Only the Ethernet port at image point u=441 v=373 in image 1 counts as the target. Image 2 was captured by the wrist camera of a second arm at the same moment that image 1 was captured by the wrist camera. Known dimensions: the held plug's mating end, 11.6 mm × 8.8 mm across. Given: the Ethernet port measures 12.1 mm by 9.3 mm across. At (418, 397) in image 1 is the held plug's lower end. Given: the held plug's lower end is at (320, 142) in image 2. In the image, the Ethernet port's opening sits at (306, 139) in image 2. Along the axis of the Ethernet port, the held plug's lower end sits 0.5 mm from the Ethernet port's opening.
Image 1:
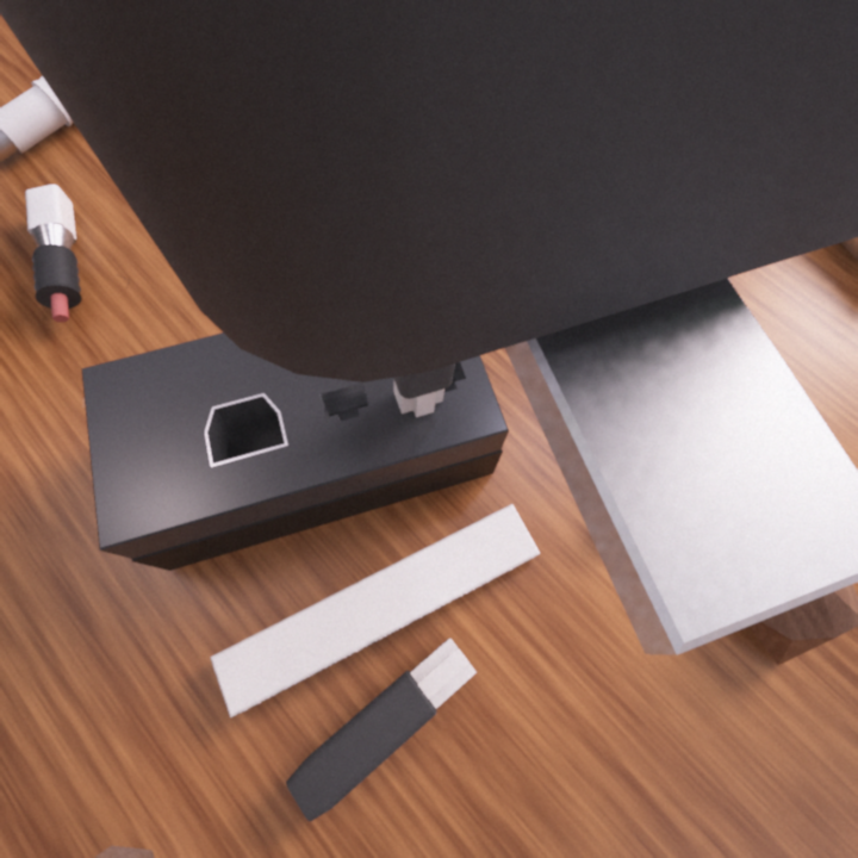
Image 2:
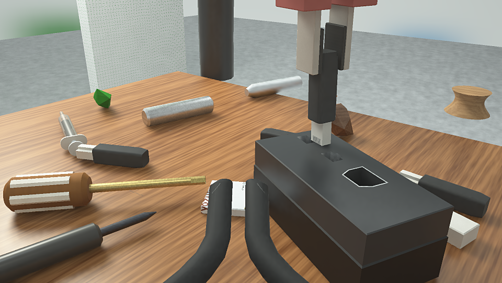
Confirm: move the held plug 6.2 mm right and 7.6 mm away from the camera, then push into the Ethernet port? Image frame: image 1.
No. Swing the held plug's tail end 2 degrees towards the camera, pivoting on its tip. Twist it 2 degrees clockwise, as seen from its tail end. Then make that move, and guide it straight in.
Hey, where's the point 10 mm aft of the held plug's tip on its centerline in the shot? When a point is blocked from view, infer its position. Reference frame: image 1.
(419, 380)
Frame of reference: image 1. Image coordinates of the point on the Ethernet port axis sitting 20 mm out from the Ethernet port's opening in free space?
(443, 337)
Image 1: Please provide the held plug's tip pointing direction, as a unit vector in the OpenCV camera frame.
[-0.04, 0.39, 0.92]
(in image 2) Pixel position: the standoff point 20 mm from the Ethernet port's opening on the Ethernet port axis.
(308, 109)
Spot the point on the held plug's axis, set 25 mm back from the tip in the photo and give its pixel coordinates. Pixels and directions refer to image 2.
(322, 103)
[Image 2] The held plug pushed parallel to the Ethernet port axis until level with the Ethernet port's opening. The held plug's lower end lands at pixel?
(320, 142)
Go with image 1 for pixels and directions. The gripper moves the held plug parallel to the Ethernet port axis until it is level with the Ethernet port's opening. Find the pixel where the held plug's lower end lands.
(418, 398)
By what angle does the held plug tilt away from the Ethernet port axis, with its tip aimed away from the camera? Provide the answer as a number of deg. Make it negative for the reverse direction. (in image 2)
-1
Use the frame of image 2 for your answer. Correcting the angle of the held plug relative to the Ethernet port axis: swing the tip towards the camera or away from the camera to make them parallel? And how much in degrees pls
1 degree away
